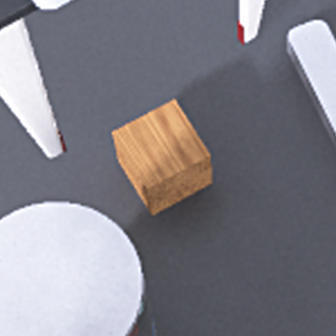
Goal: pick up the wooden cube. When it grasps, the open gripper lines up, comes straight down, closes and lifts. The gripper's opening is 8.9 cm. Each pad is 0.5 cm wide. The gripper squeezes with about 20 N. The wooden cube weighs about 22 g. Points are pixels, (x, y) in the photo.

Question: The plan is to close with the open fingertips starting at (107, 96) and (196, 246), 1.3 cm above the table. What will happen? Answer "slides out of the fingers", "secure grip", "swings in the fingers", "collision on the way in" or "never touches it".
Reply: secure grip
